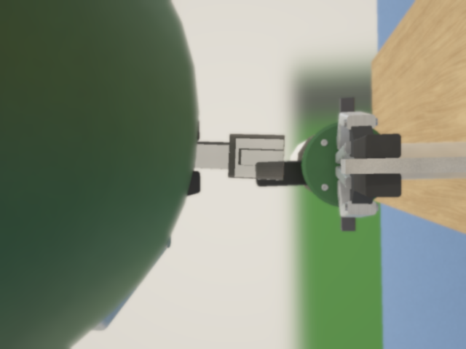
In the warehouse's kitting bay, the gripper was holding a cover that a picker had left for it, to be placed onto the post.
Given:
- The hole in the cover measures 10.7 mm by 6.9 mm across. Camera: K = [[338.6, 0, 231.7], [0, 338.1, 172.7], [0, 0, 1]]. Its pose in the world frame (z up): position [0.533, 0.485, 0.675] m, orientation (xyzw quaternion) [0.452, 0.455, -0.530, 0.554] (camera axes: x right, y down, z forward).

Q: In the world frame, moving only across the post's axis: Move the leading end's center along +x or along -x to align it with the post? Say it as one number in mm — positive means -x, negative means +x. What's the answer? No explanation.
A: -4.0

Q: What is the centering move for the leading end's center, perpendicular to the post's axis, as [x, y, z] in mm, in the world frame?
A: [4.0, -6.4, 0.3]

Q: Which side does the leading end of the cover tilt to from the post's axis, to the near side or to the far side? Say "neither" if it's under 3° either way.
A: neither

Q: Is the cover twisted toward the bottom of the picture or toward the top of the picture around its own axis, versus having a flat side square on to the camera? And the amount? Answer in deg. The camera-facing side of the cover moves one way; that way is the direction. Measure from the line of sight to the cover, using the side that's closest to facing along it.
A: Up, 2°

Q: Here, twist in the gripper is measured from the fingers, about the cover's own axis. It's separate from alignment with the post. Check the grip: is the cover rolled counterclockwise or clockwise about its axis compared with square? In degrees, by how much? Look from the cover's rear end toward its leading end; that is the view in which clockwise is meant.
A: 0°

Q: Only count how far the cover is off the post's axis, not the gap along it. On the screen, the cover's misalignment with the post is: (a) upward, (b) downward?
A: (a) upward

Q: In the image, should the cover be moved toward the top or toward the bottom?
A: Bottom

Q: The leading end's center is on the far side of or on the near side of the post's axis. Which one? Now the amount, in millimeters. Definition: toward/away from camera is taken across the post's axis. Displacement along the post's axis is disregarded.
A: Hard to tell from this view: somewhere between 14.0 mm to the near side and 4.0 mm to the near side. A closer look or another angle would help.

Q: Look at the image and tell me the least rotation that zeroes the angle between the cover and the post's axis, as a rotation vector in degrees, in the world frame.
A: [0, 3, 0]

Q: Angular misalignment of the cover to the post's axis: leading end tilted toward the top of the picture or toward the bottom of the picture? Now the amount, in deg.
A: Down, 3°
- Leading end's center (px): x=283, y=158
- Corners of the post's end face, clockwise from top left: x=340, y=159, x=345, y=159, x=345, y=173, x=341, y=173
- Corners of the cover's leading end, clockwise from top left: x=284, y=134, x=283, y=180, x=282, y=178, x=283, y=139
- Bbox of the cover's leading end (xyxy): [282, 134, 284, 180]
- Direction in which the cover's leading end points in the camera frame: [0.99, 0.04, -0.13]
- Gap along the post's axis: 25.6 mm
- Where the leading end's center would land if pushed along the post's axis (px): x=346, y=157
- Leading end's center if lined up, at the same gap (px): x=283, y=167
